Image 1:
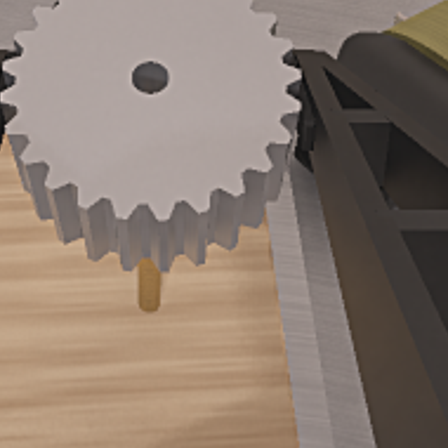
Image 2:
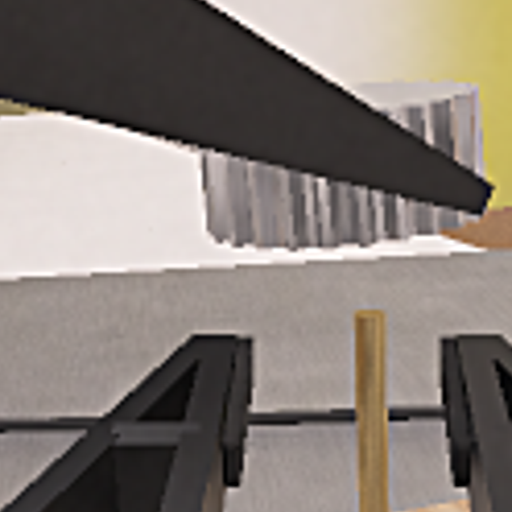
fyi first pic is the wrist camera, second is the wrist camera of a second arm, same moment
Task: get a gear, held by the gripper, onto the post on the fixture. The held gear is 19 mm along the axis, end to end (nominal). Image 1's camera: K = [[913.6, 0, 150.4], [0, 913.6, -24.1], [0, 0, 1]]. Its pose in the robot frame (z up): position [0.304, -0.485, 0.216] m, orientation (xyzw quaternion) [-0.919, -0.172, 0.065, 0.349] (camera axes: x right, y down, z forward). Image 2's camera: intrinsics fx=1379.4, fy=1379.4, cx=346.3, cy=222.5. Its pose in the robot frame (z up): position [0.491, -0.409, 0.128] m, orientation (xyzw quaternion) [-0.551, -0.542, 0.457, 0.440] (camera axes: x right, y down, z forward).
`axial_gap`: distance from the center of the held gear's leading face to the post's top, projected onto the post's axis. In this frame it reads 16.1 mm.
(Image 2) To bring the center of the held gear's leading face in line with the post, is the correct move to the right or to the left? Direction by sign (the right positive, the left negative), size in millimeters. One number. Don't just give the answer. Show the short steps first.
Leading end at (347, 218), post at (369, 313)
Gap along the axis ≈ 16.1 mm
Pushed straight on, it lands at (350, 316)
Its miss has a component of 19.3 px to the left
Scale that way ≈ 6.16 px/mm
Offset = 19.3 / 6.16 = 3.1 mm
Answer: 3.1

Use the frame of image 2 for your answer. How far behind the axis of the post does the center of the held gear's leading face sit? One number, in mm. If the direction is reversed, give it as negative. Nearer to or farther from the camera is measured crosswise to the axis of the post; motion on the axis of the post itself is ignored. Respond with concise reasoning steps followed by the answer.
Image 2: leading end at (347, 218), post at (369, 313)
Image 1: leading end at (152, 139), post at (149, 169)
Let g be the gap along the axis, d the offset away from image 2's camera, and s the offset to the right in image 2
s ≈ -3.1 mm
In image 2 it looks 15.1 mm out along the axis: 0.97 g + 0.26 d = 15.1
In image 1 it looks 0.6 mm across the axis (right is positive): -0.93 d + 0.36 s = 0.6
Solving: g = 16.1 mm, d = -1.8 mm
Answer: -1.8

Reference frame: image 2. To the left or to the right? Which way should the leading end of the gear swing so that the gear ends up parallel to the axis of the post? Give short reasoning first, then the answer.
Leading end at (347, 218)
10 mm back along its center line: (342, 156)
If it were straight, that would be at (345, 156)
The difference has a component of 3.9 px to the left
At about 6.33 px/mm, that's 3.9 / 6.33 = 0.6 mm
Its top leans asin(0.6 / 10) = 3° that way, so its leading end points to the right
Answer: left

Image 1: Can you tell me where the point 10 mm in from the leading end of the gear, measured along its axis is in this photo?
(151, 109)

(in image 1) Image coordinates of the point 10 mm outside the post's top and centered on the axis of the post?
(148, 140)

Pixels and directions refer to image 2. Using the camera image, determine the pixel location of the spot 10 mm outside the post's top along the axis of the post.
(367, 253)

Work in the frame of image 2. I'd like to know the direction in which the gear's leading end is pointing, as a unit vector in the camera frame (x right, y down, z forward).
[0.09, 0.98, 0.20]

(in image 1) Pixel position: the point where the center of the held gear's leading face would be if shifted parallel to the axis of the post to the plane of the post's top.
(152, 187)

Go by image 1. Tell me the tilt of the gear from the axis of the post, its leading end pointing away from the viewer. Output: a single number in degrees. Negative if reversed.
3

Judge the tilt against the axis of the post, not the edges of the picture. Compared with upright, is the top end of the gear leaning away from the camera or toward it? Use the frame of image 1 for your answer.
toward

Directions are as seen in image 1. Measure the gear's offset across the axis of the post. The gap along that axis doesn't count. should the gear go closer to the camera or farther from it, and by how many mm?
farther from the camera, 3.6 mm

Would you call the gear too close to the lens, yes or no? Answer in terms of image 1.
Yes
